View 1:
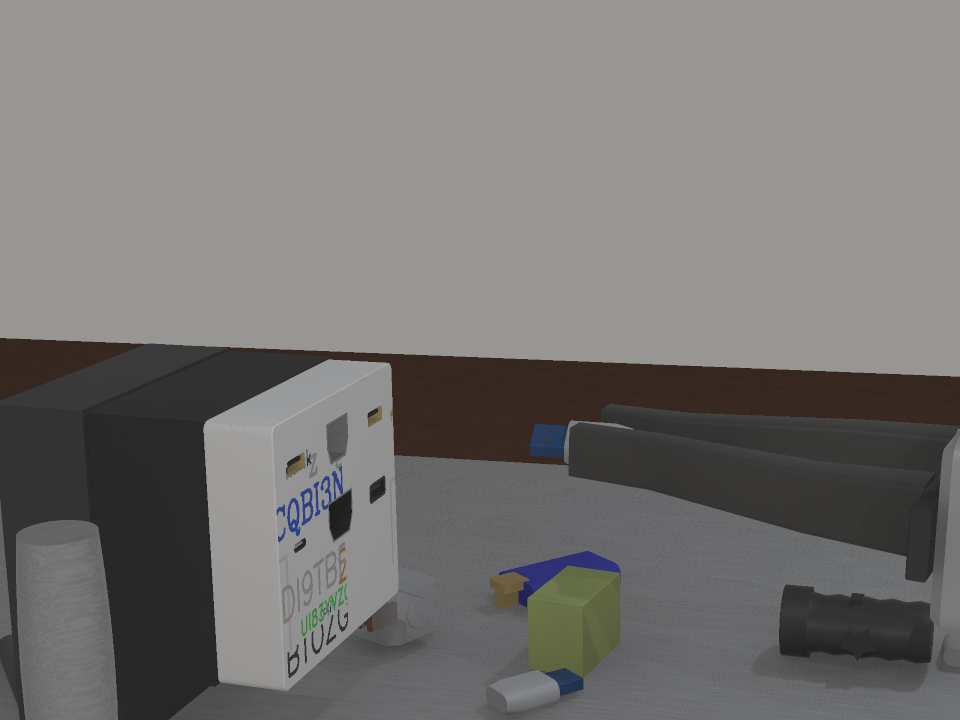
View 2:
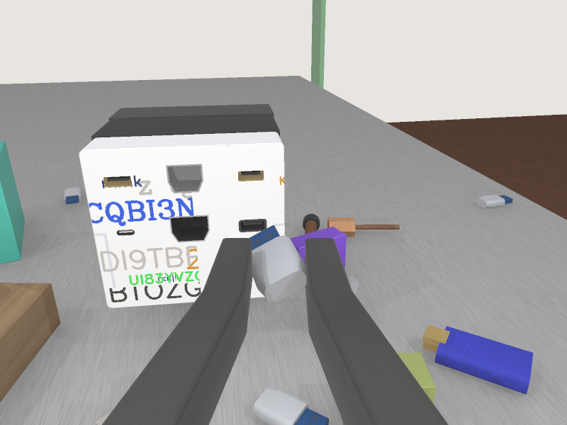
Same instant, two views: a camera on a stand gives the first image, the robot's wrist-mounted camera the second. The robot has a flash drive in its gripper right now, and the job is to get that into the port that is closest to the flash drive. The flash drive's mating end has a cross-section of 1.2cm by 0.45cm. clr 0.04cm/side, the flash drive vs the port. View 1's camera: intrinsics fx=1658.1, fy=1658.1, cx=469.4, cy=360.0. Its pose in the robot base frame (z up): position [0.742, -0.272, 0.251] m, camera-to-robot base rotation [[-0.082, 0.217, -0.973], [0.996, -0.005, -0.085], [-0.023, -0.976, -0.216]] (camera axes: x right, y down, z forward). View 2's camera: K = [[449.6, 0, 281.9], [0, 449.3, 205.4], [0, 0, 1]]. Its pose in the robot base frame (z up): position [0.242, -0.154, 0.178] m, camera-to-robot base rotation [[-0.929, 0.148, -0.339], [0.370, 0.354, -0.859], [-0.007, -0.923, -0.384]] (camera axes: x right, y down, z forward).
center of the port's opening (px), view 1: (374, 416)
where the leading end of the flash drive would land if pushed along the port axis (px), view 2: (253, 184)
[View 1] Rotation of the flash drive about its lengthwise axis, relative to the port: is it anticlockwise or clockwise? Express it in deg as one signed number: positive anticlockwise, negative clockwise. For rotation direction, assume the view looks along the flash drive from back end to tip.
+24
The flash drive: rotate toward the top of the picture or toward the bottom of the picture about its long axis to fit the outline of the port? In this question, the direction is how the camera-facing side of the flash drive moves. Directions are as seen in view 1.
up
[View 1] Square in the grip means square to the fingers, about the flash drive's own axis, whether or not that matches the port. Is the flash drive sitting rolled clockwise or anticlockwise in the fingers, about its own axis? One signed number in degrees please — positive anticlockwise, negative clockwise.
+24
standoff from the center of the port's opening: 5.8 cm
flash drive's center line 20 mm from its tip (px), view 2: (275, 263)
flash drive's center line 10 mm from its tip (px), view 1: (561, 441)
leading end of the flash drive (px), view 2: (262, 236)
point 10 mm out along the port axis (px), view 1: (401, 417)
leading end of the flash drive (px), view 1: (532, 439)
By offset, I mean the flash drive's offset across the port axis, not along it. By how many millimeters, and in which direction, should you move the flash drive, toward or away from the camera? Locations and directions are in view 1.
2 mm toward the camera
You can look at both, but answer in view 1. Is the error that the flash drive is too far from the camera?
Yes
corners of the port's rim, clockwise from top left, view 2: (237, 171), (263, 170), (263, 180), (238, 181)
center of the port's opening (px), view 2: (251, 175)
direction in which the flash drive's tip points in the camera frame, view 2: [-0.26, -0.41, 0.88]
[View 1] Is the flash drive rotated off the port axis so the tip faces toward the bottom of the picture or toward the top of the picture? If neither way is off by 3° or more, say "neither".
neither
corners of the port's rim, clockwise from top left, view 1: (367, 413), (381, 404), (382, 418), (368, 427)
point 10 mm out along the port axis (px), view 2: (252, 182)
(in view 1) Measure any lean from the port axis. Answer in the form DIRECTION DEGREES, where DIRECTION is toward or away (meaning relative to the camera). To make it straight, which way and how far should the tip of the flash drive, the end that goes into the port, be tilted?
away 9
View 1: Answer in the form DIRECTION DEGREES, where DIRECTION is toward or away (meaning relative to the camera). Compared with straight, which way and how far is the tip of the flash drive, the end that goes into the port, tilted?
toward 9
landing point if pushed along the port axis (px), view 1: (376, 428)
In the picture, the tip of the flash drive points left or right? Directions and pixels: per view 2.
left
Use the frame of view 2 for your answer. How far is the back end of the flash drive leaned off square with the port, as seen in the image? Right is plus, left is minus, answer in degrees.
8°
